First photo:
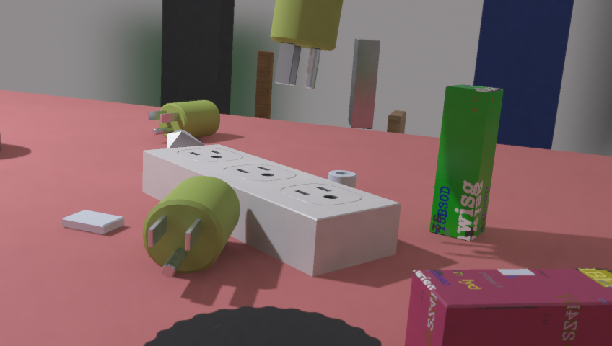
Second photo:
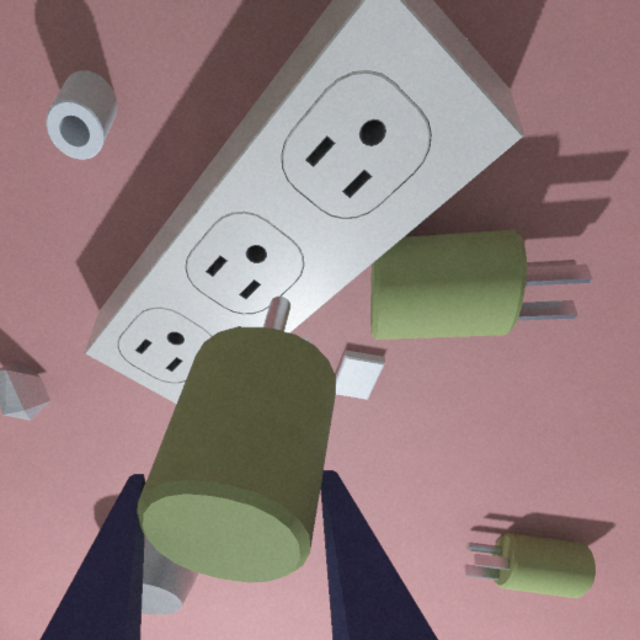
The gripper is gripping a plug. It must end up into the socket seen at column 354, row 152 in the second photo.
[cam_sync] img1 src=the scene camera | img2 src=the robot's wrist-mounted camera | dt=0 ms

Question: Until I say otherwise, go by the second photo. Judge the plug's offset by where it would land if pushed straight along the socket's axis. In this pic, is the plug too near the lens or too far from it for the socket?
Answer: Too far

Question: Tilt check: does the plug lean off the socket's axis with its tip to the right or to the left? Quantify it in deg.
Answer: right, 6°

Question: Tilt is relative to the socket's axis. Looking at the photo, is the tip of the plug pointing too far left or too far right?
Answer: It's pointing too far right.

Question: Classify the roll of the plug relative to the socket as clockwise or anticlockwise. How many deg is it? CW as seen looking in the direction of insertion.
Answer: anticlockwise, 37°

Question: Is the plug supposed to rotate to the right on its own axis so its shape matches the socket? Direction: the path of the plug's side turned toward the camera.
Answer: yes

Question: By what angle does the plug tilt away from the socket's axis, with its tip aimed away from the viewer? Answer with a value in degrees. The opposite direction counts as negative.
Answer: 5
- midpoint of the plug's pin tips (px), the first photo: (296, 86)
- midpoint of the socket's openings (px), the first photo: (321, 193)
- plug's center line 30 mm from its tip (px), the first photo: (307, 17)
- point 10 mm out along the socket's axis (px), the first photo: (322, 171)
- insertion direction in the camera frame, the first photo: [-0.07, 0.97, 0.22]
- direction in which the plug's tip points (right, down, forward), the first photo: [-0.16, 0.98, 0.13]
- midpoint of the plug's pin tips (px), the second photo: (279, 325)
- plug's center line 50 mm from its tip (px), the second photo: (231, 500)
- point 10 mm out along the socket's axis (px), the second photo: (354, 174)
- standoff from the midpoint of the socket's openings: 0.0436 m
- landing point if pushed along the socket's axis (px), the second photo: (290, 214)
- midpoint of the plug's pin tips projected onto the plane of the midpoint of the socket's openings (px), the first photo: (290, 182)
